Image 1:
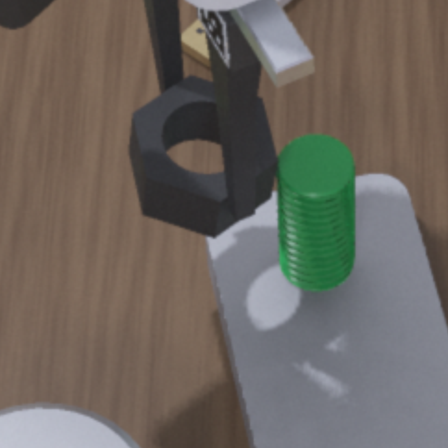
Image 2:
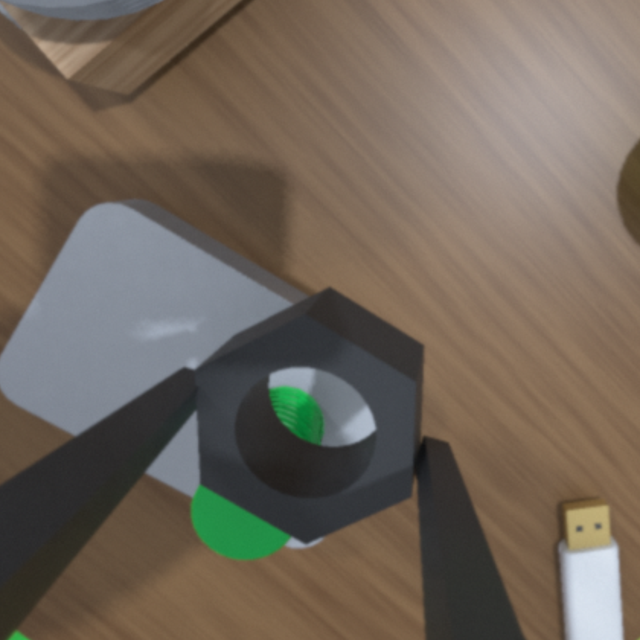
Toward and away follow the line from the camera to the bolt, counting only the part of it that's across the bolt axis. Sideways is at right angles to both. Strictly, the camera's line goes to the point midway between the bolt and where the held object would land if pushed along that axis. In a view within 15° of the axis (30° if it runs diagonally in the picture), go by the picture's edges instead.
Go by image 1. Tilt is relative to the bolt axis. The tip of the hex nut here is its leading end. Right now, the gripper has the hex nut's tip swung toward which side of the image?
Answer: Left
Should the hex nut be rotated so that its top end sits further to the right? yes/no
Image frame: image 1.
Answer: no
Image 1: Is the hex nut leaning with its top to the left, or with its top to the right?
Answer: Top to the right
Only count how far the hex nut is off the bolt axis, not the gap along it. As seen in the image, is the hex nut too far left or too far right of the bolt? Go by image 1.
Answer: Too far left
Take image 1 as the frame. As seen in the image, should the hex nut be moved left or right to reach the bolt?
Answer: Right
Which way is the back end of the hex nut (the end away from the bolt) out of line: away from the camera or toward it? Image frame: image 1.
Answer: Toward it
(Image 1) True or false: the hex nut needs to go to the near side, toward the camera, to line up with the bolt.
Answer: False
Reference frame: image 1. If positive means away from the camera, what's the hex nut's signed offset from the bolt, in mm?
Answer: -4 mm
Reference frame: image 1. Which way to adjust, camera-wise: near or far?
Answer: Far.
